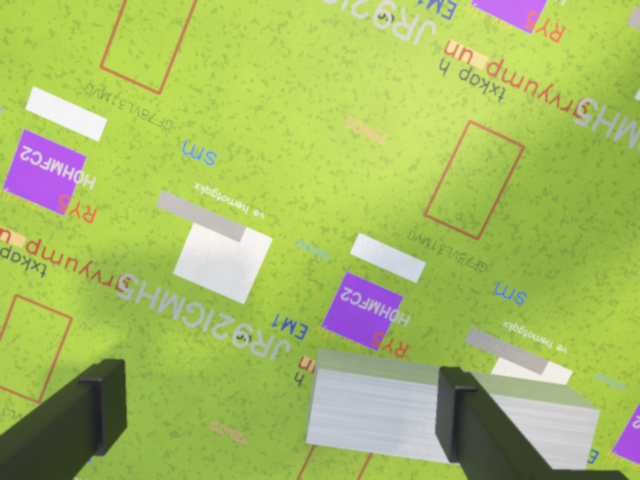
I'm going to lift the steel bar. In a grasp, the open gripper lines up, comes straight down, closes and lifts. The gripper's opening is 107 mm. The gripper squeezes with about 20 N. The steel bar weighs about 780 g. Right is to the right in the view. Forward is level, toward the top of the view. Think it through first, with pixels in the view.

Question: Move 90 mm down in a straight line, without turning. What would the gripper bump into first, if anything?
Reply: Path of the gripper's tip: [282, 397] to [295, 317]
Height above the table: 56 mm to -33 mm
After 34 mm, a finger hits the steel bar at [413, 382].
Answer: The steel bar
